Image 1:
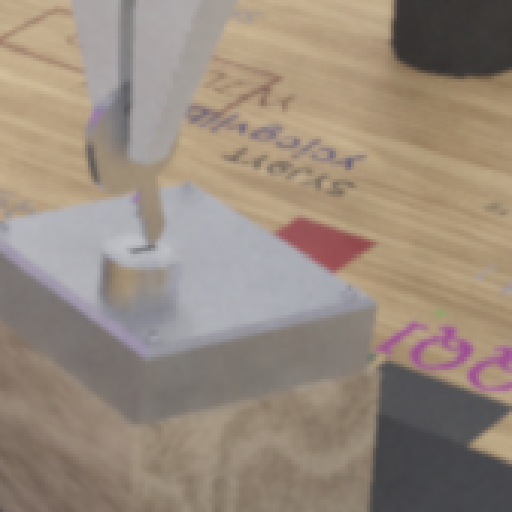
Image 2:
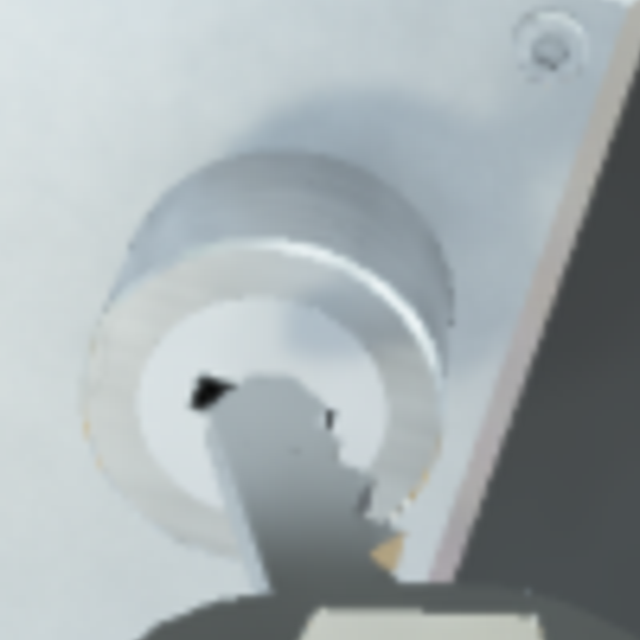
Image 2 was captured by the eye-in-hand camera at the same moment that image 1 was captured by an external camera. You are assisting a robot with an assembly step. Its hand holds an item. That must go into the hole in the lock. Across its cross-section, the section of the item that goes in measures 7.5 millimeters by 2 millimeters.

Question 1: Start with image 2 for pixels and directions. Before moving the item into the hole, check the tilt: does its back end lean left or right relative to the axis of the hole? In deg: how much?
Right, 19°
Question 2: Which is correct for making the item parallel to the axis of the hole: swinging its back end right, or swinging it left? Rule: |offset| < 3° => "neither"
Left
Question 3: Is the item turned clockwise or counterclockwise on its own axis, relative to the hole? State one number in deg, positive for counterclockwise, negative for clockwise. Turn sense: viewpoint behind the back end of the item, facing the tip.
7
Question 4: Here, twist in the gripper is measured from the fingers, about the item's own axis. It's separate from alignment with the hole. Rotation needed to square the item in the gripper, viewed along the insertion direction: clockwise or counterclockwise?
Counterclockwise
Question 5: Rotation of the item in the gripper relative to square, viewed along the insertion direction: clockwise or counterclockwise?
Clockwise
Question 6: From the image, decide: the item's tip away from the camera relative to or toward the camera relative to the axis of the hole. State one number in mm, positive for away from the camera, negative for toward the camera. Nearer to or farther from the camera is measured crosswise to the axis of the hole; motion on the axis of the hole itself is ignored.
-3.2
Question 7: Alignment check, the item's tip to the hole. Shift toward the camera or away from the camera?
Away
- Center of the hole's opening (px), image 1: [143, 249]
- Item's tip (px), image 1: [153, 241]
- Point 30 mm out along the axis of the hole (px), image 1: [157, 137]
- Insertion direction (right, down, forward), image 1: [-0.03, 0.85, 0.53]
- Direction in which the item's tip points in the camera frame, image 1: [0.25, 0.72, 0.64]
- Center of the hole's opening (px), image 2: [262, 409]
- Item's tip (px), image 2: [267, 391]
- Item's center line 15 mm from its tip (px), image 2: [334, 568]
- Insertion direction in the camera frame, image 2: [0.00, -0.34, 0.94]
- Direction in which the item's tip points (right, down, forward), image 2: [-0.31, -0.41, 0.86]
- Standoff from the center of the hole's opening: 3.7 mm
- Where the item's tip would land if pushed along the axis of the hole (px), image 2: [275, 358]
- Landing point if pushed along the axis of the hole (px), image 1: [151, 254]
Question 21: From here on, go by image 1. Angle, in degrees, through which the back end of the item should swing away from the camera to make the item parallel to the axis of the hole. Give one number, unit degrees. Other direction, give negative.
12
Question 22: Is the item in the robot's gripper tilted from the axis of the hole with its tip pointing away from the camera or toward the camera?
Away
